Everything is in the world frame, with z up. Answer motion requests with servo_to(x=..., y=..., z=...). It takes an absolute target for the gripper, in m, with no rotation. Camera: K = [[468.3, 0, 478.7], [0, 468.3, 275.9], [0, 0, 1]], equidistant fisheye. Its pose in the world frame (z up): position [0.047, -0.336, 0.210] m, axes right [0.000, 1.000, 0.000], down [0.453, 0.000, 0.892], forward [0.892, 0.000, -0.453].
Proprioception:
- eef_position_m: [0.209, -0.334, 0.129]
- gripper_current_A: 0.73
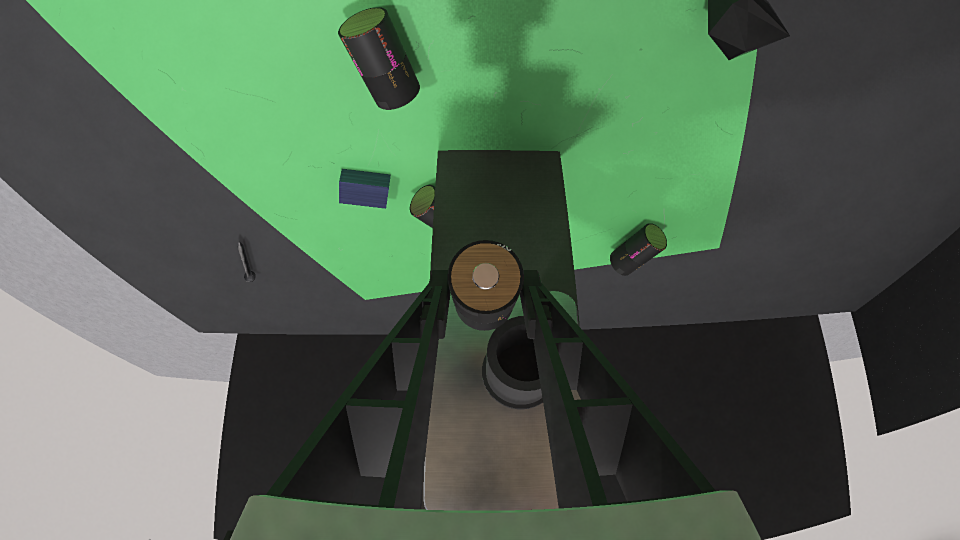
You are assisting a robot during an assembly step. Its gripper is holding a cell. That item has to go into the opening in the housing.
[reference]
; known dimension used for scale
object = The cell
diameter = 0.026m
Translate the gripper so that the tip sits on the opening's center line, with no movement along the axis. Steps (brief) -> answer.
Now at [0.209, -0.334, 0.129]
Move by [0.000, 0.019, 0.022]
x: 0.209 + 0.000 = 0.209
y: -0.334 + 0.019 = -0.315
z: 0.129 + 0.022 = 0.151
=> servo_to(x=0.209, y=-0.315, z=0.151)

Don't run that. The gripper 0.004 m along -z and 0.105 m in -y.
servo_to(x=0.209, y=-0.439, z=0.125)

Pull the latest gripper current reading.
0.73 A
